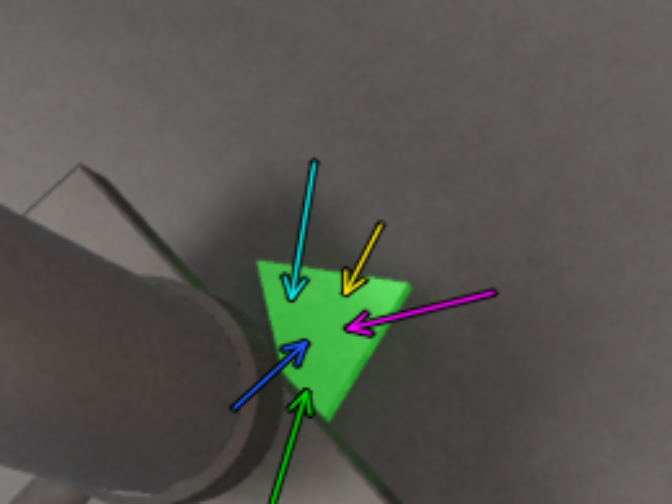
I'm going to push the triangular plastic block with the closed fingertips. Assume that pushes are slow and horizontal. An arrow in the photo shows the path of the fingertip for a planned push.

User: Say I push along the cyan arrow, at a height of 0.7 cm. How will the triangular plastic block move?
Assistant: It slides, and turns counterclockwise by about 20° (seen from above).

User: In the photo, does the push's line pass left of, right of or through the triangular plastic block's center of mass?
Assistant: Left of it

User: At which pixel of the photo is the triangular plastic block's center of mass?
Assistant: (325, 333)

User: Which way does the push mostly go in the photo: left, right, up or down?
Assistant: down

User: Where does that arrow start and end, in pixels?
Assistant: From (314, 162) to (291, 298)
